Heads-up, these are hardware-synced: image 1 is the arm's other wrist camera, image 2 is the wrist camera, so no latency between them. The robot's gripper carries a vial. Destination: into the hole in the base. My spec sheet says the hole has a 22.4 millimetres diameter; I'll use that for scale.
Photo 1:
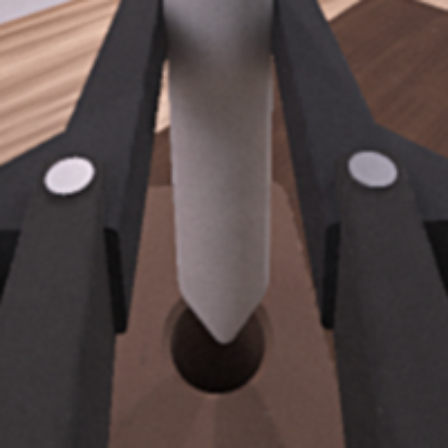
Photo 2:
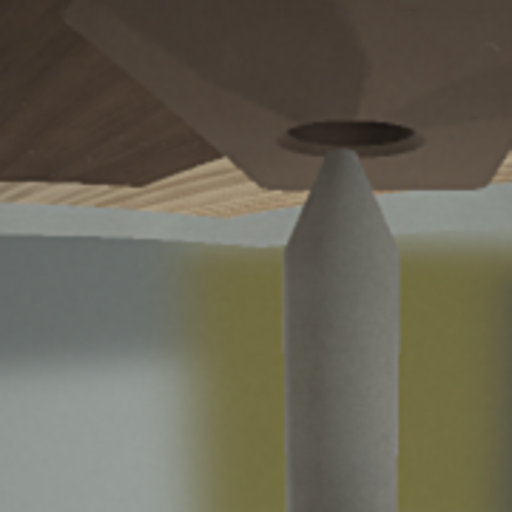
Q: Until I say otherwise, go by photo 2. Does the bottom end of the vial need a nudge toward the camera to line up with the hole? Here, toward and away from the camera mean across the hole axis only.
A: No

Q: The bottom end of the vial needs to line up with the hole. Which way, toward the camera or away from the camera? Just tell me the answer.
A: Away

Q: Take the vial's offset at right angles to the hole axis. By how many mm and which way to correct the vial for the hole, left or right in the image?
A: 1.6 mm right

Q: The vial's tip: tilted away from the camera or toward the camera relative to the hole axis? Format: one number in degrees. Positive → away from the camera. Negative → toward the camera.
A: 0
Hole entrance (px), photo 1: [217, 335]
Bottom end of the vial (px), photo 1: [224, 331]
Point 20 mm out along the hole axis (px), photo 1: [216, 271]
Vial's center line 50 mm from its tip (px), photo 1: [221, 156]
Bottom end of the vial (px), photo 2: [341, 153]
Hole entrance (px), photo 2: [350, 141]
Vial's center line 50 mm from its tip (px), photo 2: [341, 433]
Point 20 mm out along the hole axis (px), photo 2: [350, 250]
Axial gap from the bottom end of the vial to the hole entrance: 2.5 mm
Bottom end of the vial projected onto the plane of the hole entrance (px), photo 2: [341, 139]
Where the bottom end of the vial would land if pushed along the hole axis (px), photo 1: [224, 338]

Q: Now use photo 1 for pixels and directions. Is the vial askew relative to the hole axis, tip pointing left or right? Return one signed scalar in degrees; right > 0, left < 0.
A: 0
